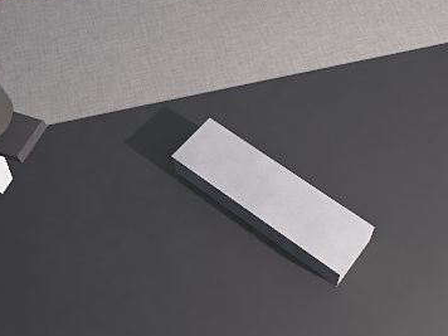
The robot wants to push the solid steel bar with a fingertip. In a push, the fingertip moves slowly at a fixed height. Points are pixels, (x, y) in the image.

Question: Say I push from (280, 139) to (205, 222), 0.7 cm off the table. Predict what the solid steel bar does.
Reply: It slides, and turns counterclockwise by about 45° (seen from above).
